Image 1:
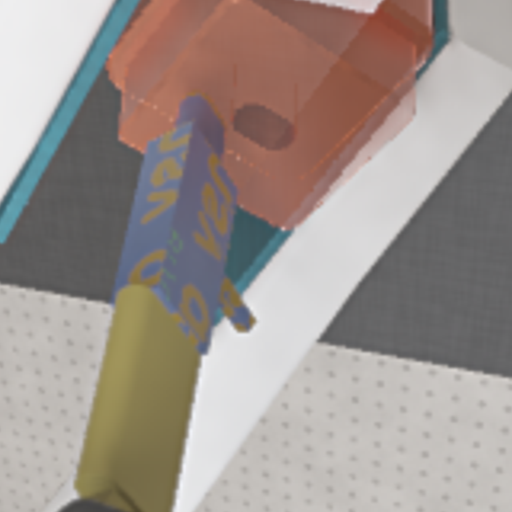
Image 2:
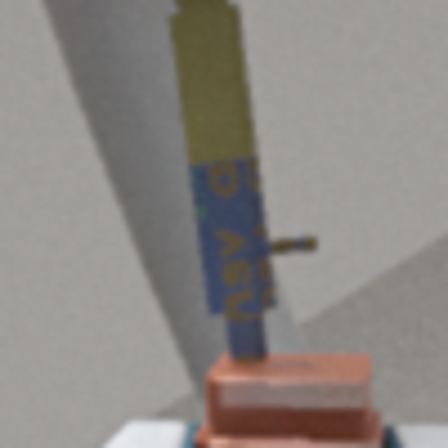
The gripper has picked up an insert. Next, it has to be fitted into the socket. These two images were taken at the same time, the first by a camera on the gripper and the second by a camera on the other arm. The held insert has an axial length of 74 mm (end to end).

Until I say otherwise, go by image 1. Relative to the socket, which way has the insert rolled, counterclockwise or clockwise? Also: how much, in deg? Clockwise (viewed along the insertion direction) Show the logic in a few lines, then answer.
Across its tip, its midline runs from (192, 120) to (216, 108)
Matched to the socket, that would run from (196, 124) to (212, 104)
So it's rolled about 23° clockwise
So: 23 degrees clockwise

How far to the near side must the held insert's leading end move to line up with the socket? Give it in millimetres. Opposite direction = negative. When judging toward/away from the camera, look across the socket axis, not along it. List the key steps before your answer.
Image 1: tip at (204, 114), socket at (264, 127)
Image 2: tip at (249, 363), socket at (292, 365)
Let g be the gap along the axis, d the offset away from image 1's camera, and s the offset to the right in image 1
s ≈ -4.9 mm
In image 1 it looks -1.1 mm out along the axis: 0.68 g + 0.73 d + 0.02 s = -1.1
In image 2 it looks 0.2 mm out along the axis: 0.98 g - 0.17 d + 0.1 s = 0.2
Solving: g = 0.4 mm, d = -1.7 mm
So: -1.7

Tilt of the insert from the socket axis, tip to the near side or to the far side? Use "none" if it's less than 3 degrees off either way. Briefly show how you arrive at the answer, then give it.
If it were straight, the insert would be seen about 42° from end-on
It's seen about 37° from end-on
Its tail end leans 42 - 37 = 5° to the near side, so its tip points to the far side
So: far side

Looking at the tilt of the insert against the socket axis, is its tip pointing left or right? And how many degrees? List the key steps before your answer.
Tip at (204, 114)
30 mm back along its center line: (146, 394)
If it were straight, that would be at (186, 423)
The difference has a component of 39.3 px left
At about 13.98 px/mm, that's 39.3 / 13.98 = 2.8 mm
Its tail end leans asin(2.8 / 30) = 5° that way, so its tip points right
So: 5 degrees right
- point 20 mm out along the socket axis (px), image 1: (257, 324)
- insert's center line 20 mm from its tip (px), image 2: (227, 194)
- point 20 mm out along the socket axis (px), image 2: (293, 196)
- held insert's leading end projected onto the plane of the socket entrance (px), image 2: (249, 366)
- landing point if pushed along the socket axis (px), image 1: (204, 110)

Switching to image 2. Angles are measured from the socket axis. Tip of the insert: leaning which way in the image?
Right

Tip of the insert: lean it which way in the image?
Left

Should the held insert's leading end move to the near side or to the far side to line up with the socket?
far side

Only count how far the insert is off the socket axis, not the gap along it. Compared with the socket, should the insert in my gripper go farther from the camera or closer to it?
It should go farther from the camera.
